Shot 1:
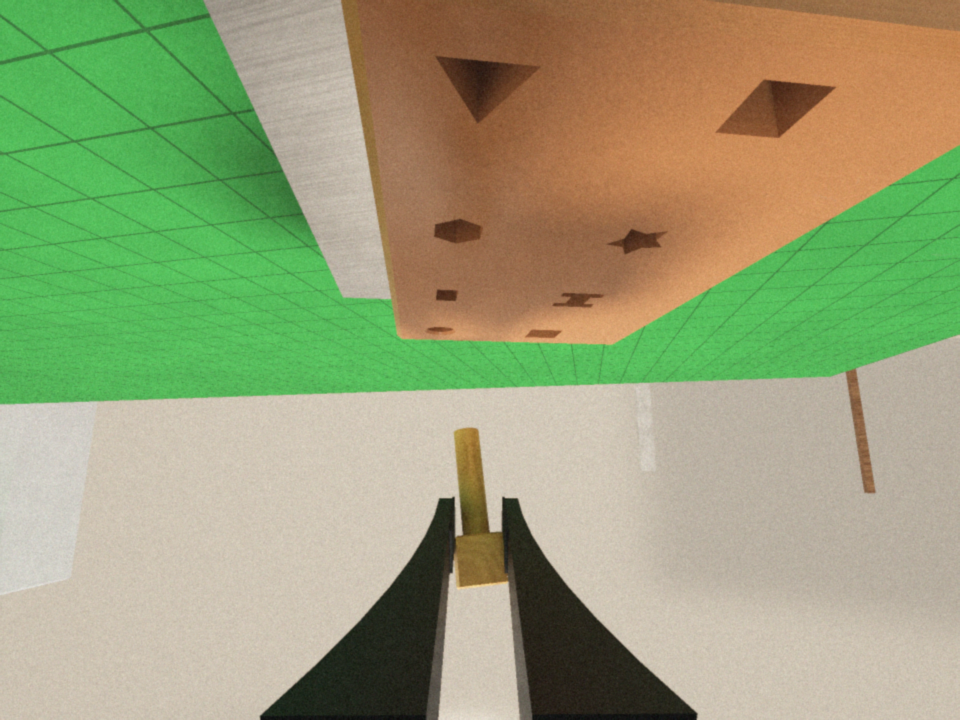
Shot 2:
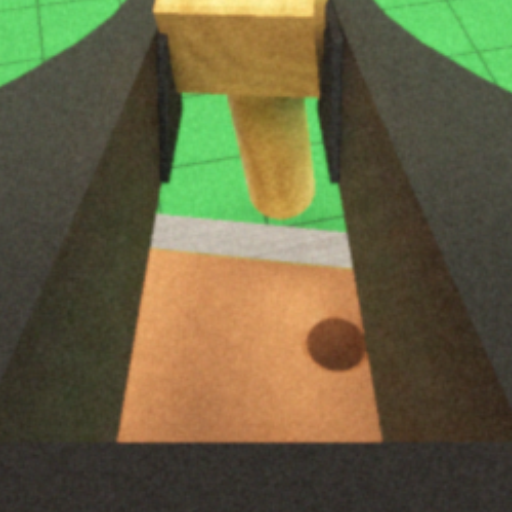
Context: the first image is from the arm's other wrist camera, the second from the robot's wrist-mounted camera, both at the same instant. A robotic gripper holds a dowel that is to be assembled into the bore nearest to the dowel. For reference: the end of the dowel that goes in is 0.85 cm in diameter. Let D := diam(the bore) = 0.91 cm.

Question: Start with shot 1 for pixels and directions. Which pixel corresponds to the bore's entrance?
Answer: (440, 331)

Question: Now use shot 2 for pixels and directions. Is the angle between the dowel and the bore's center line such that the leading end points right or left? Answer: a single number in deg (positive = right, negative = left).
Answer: 5

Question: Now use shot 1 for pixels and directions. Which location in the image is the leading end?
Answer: (466, 431)

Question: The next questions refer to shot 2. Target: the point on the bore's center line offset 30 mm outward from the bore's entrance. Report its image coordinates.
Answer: (349, 212)

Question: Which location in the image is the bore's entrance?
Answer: (336, 340)

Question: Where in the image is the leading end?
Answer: (281, 188)

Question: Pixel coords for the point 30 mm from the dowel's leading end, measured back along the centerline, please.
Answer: (259, 57)

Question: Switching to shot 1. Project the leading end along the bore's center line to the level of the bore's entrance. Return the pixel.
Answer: (466, 331)

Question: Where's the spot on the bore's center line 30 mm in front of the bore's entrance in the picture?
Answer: (439, 417)

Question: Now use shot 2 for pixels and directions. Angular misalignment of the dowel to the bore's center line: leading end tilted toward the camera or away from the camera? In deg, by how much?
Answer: away, 14 deg

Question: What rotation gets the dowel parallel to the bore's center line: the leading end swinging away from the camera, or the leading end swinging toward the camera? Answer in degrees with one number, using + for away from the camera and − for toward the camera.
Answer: -14

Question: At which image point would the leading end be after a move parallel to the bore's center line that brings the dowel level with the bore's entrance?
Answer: (276, 340)

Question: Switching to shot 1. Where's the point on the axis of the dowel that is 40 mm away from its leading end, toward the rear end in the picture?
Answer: (478, 559)

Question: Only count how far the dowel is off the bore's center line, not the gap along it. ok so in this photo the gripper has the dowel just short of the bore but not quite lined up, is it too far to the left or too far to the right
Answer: too far to the right

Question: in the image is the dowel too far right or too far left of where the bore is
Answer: too far right
